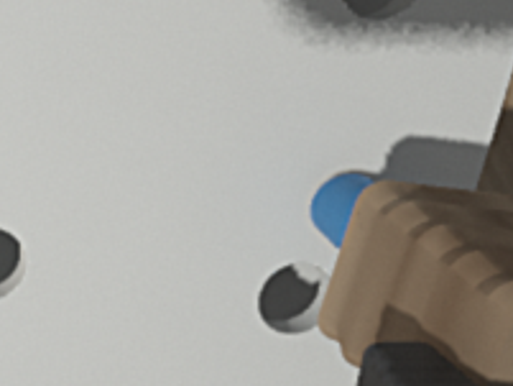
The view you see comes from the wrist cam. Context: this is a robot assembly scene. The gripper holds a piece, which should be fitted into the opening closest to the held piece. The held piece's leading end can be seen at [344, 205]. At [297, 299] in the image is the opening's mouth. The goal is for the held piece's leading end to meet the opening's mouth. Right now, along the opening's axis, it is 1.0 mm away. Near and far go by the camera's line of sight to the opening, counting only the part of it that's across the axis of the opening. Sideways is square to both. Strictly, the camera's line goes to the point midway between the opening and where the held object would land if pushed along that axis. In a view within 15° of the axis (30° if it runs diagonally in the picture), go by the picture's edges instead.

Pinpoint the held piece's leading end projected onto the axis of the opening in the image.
[300, 302]

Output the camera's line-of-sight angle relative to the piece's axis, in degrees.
33°

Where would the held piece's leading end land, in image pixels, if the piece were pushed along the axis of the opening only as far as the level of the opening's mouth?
[339, 202]

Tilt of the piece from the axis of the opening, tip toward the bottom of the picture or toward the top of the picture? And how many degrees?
up, 5°

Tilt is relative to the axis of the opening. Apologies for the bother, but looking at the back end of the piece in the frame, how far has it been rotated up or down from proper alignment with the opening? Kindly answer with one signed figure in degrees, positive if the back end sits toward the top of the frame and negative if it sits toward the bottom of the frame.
-5°

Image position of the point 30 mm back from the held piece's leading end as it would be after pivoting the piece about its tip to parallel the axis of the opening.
[505, 300]

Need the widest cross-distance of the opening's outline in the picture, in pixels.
79 px

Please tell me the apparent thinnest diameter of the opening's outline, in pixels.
68 px

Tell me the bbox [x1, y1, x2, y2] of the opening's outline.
[259, 263, 335, 334]
